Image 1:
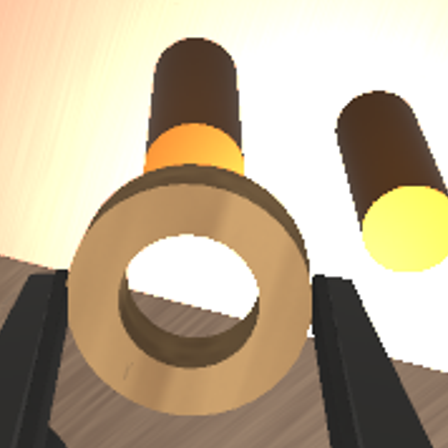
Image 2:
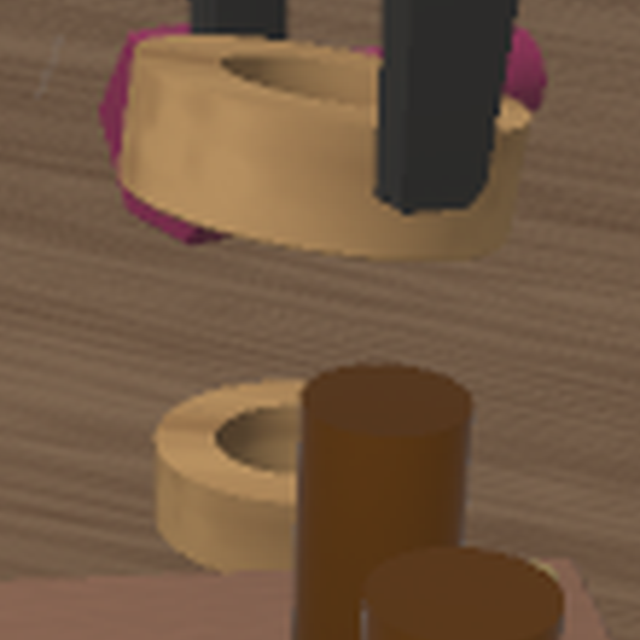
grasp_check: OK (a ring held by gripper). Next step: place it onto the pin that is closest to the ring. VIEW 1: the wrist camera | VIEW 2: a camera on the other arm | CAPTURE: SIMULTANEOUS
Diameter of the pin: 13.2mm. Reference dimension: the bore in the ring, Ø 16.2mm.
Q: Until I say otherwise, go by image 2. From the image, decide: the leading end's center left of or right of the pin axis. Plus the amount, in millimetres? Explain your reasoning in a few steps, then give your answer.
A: Leading end at [315, 206], pin at [387, 399]
Gap along the axis ≈ 16.2 mm
Pushed straight on, it lands at [307, 412]
Its miss has a component of 78.7 px left
Scale that way ≈ 13.35 px/mm
Offset = 78.7 / 13.35 = 5.9 mm
Answer: Left, 5.9 mm
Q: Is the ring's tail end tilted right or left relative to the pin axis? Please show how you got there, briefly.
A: Leading end at [315, 206]
10 mm back along its center line: [336, 68]
If it were straight, that would be at [320, 70]
The difference has a component of 16.1 px right
At about 14.39 px/mm, that's 16.1 / 14.39 = 1.1 mm
Its tail end leans asin(1.1 / 10) = 6° that way, so its leading end points left
Answer: Right
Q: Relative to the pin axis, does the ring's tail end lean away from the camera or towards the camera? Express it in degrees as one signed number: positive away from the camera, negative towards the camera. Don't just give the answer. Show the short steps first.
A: If it were straight, the ring would be seen about 70° from end-on
It's seen about 77° from end-on
Its tail end leans 77 - 70 = 7° away from the camera, so its leading end points towards the camera
Answer: +7
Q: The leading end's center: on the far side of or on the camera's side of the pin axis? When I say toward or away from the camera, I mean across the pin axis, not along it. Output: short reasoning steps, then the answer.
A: Image 2: leading end at [315, 206], pin at [387, 399]
Image 1: leading end at [193, 275], pin at [194, 170]
Let g be the gap along the axis, d the offset away from image 2's camera, and s the offset to the right in image 2
s ≈ -5.9 mm
In image 2 it looks 13.4 mm out along the axis: 0.91 g + 0.42 d + 0.01 s = 13.4
In image 1 it looks 0.1 mm across the axis (right is positive): -0.9 d + 0.44 s = 0.1
Solving: g = 16.2 mm, d = -3.0 mm
Answer: Camera's side
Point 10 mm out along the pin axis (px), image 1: [193, 203]
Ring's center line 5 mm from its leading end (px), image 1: [190, 290]
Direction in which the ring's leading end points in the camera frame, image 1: [0.06, -0.27, 0.96]
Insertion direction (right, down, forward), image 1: [0.00, -0.41, 0.91]
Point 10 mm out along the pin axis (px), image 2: [393, 276]
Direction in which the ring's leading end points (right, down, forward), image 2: [-0.18, 0.93, 0.33]
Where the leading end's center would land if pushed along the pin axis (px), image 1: [194, 215]
